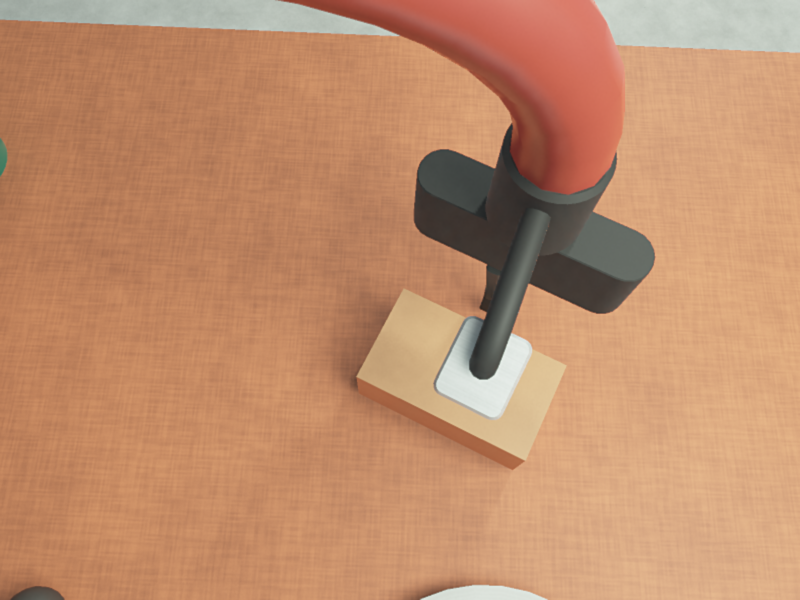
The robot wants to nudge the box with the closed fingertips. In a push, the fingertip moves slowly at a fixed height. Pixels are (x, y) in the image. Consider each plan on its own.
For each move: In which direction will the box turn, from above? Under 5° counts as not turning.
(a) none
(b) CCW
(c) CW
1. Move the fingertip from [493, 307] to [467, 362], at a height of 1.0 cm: a
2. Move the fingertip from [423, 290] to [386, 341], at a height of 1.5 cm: b
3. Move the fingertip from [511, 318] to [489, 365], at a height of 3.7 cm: c
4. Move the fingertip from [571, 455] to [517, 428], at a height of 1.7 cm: a
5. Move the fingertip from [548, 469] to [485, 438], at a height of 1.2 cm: c
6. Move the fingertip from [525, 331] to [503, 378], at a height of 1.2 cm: c
